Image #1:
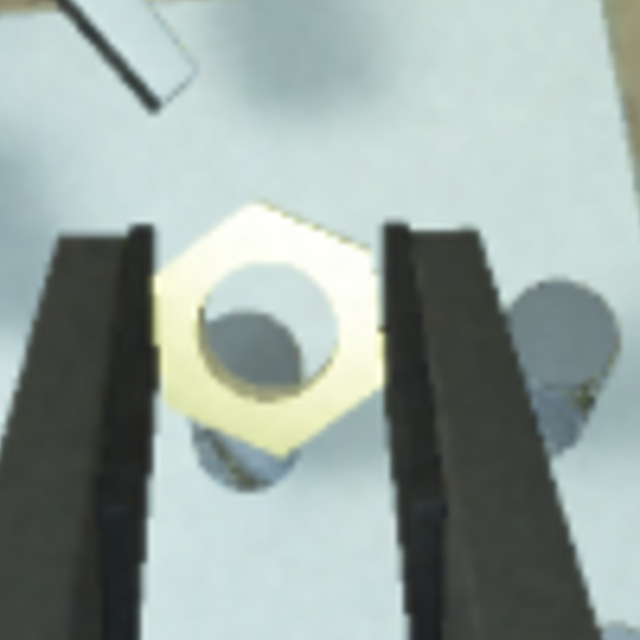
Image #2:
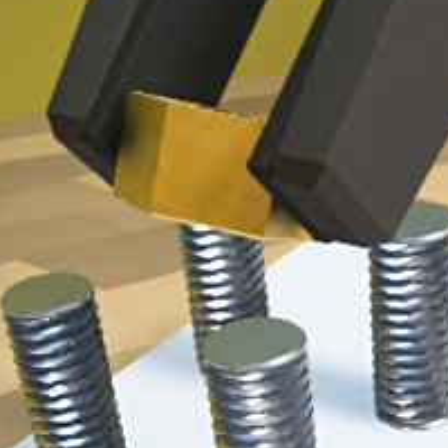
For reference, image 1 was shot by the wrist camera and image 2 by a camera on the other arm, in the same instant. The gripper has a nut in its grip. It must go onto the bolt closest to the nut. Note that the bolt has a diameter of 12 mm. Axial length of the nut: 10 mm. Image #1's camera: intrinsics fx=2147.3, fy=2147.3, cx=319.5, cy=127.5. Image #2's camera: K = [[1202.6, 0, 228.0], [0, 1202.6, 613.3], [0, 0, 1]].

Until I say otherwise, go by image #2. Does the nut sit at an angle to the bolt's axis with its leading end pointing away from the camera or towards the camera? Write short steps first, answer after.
If it were straight, the nut would be seen about 69° from end-on
It's seen about 84° from end-on
Its back end leans 84 - 69 = 15° away from the camera, so its leading end points towards the camera
Answer: Towards

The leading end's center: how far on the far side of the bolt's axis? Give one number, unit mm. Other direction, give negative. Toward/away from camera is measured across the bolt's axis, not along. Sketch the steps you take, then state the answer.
Image #2: leading end at [217, 220], bolt at [253, 339]
Image #1: leading end at [272, 319], bolt at [244, 365]
Let g be the gap along the axis, d the offset away from image #2's camera, and s the offset to the right in image #2
s ≈ -2.2 mm
In image #2 it looks 12.3 mm out along the axis: 0.89 g + 0.45 d = 12.3
In image #1 it looks 4.0 mm out along the axis: 0.3 g - 0.71 d - 0.64 s = 4.0
Solving: g = 12.9 mm, d = 1.8 mm
Answer: 1.8

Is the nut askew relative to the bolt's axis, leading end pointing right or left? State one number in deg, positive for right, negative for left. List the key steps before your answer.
Leading end at [217, 220]
10 mm back along its center line: [236, 116]
If it were straight, that would be at [204, 120]
The difference has a component of 32.5 px right
At about 10.19 px/mm, that's 32.5 / 10.19 = 3.2 mm
Its back end leans asin(3.2 / 10) = 19° that way, so its leading end points left
Answer: -19
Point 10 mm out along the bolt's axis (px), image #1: [242, 333]
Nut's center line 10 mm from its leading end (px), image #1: [267, 330]
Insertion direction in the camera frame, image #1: [-0.02, 0.40, 0.91]
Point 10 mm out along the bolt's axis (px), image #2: [243, 251]
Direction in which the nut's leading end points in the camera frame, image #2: [-0.20, 0.90, 0.39]
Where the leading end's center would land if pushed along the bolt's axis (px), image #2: [232, 335]
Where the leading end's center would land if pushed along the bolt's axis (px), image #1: [273, 362]
